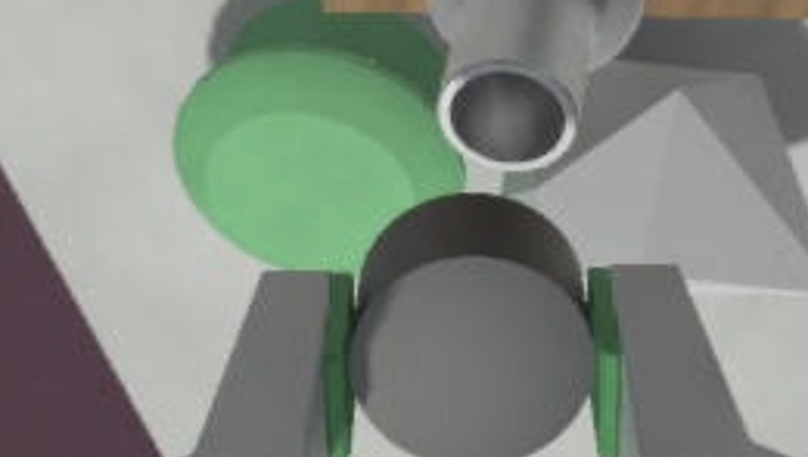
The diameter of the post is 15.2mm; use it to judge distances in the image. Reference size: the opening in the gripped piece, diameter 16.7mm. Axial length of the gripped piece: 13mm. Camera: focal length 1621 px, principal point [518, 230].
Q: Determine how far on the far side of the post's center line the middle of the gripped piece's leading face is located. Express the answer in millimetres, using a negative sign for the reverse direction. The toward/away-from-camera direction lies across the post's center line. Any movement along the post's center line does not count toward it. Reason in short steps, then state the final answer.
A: Leading end at [471, 293], post at [507, 118]
Gap along the axis ≈ 26.8 mm
Pushed straight on, it lands at [507, 114]
Its miss has a component of 4.4 px toward the camera
Scale that way ≈ 7.3 px/mm
Offset = 4.4 / 7.3 = 0.6 mm
So: -0.6
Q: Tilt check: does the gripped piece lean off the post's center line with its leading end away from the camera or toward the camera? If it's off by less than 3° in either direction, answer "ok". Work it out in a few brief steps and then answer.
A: If it were straight, the gripped piece would be seen about 46° from end-on
It's seen about 28° from end-on
Its tail end leans 46 - 28 = 18° toward the camera, so its leading end points away from the camera
So: away
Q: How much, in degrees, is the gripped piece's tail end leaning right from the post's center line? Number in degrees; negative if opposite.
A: +6
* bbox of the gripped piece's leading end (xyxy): [358, 191, 583, 390]
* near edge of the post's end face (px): [518, 62]
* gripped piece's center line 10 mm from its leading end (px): [472, 347]
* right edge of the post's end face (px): [577, 133]
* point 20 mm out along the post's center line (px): [480, 248]
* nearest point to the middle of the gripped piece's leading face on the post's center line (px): [470, 298]
